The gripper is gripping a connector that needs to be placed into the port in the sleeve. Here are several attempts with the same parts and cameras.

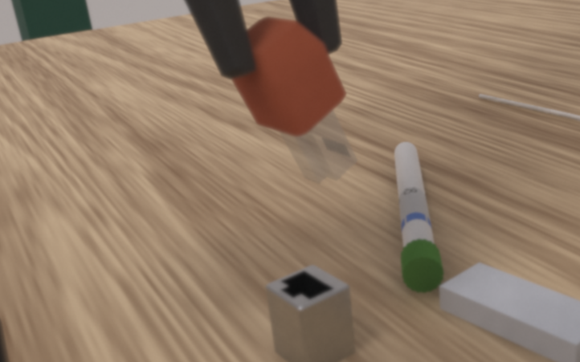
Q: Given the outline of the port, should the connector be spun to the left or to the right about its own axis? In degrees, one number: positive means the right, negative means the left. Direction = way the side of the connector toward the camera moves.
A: -3
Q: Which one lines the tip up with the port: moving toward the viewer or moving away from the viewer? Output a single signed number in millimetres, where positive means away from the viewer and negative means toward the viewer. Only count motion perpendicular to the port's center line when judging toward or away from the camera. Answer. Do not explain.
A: 0
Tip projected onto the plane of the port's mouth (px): [340, 281]

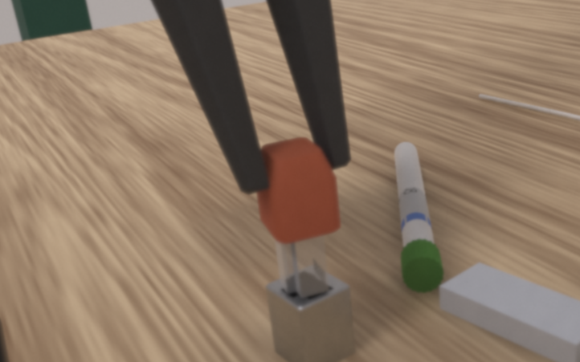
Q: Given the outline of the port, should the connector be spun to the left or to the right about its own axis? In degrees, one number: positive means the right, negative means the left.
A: +16
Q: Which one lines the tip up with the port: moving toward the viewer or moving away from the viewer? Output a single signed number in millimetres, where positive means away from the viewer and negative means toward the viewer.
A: 0
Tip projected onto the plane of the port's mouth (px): [307, 285]

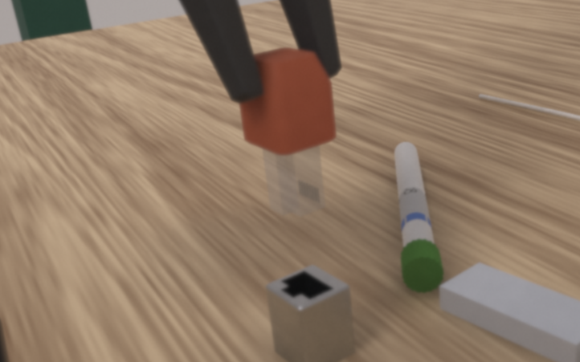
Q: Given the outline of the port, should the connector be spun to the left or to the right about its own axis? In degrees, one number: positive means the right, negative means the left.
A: 0
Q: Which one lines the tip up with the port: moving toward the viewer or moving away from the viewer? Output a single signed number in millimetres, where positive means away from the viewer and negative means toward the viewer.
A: 0
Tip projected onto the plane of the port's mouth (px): [306, 284]

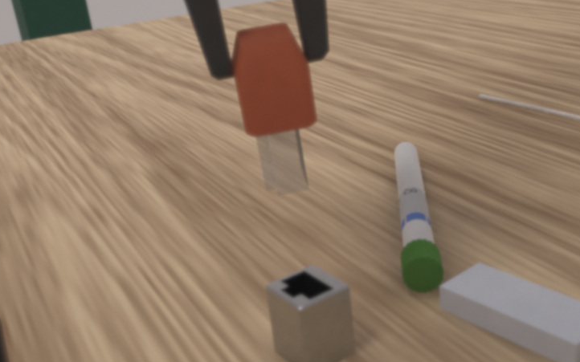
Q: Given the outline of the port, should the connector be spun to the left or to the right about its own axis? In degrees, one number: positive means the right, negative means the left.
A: +28
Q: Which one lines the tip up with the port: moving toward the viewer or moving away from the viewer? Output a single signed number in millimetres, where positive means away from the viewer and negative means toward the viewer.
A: -2
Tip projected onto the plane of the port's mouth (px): [302, 280]

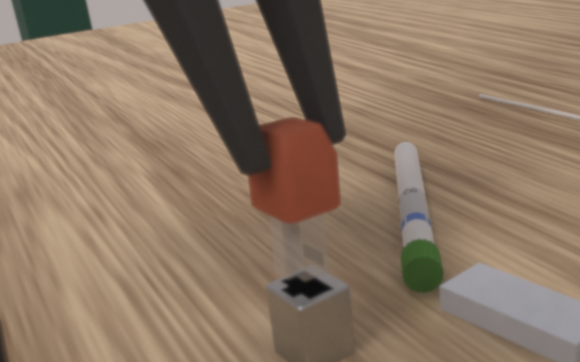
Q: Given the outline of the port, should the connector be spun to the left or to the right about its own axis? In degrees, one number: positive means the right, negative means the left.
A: 0
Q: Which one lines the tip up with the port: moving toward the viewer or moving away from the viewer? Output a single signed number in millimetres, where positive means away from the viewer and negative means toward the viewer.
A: +2
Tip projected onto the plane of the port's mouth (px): [304, 289]

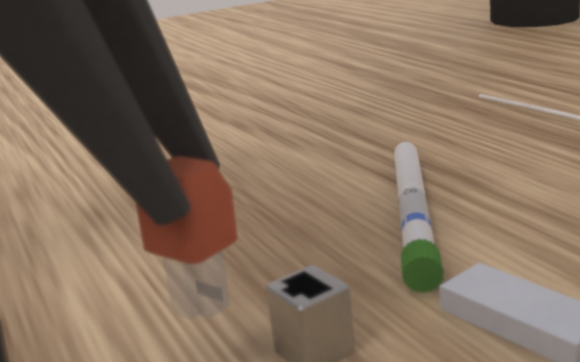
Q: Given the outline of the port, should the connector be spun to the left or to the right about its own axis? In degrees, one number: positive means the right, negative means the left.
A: -20
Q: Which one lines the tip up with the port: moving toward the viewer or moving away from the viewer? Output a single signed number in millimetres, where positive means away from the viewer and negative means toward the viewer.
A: +2
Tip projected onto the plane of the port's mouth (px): [200, 307]
